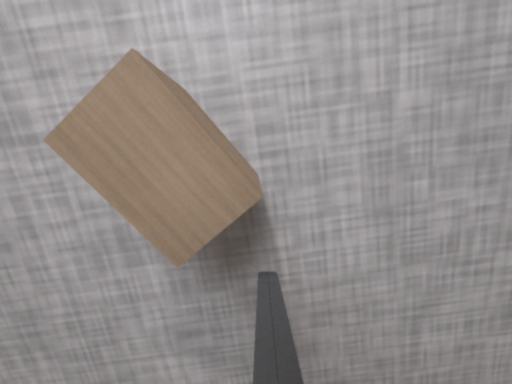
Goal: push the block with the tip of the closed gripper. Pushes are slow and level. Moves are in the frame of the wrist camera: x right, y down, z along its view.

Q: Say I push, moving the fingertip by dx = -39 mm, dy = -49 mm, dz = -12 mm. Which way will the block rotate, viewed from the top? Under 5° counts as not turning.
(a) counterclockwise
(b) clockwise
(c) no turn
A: c

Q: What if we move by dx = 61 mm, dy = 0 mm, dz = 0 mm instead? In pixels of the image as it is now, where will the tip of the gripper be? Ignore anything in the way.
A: (367, 274)

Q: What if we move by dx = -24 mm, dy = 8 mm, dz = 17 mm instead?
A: (230, 277)

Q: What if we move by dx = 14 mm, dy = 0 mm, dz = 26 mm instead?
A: (284, 261)

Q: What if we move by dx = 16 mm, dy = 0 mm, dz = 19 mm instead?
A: (288, 264)
